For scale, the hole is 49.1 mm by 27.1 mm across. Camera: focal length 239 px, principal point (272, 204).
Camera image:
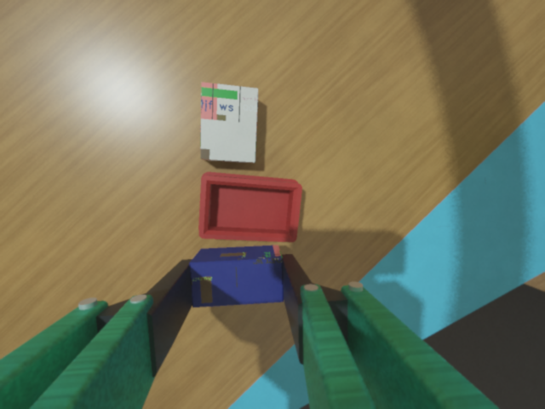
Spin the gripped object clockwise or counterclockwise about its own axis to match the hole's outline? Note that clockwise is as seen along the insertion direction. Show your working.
Across its leading end, its midline runs from (203, 267) to (277, 263)
Matched to the hole, that would run from (203, 262) to (277, 267)
So it's rolled about 7° counterclockwise
=> Clockwise
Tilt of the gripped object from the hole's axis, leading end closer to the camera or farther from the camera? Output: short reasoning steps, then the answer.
Leading end at (240, 265)
20 mm back along its center line: (238, 279)
If it were straight, that would be at (242, 280)
The difference has a component of 2.2 px closer to the camera
At about 1.85 px/mm, that's 2.2 / 1.85 = 1.2 mm
Its tail end leans asin(1.2 / 20) = 3° that way, so its leading end points farther from the camera
=> Farther
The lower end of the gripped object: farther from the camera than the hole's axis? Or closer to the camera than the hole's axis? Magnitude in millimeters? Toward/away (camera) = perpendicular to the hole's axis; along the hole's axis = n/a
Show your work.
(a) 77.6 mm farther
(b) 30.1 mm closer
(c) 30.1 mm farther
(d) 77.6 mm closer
Leading end at (240, 265), hole at (251, 210)
Gap along the axis ≈ 2.8 mm
Pushed straight in, it lands at (240, 263)
Its miss has a component of 49.0 px farther from the camera
Scale that way ≈ 1.63 px/mm
Offset = 49.0 / 1.63 = 30.1 mm
=> c
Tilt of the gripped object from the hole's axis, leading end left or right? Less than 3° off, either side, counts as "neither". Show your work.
Leading end at (240, 265)
20 mm back along its center line: (238, 279)
If it were straight, that would be at (242, 280)
The difference has a component of 3.6 px left
At about 2.01 px/mm, that's 3.6 / 2.01 = 1.8 mm
Its tail end leans asin(1.8 / 20) = 5° that way, so its leading end points right
=> Right
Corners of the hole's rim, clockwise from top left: (209, 184), (294, 190), (290, 235), (207, 231)
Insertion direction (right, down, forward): [-0.17, -0.14, 0.98]
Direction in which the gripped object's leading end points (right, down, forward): [-0.07, -0.10, 0.99]
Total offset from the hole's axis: 32.6 mm
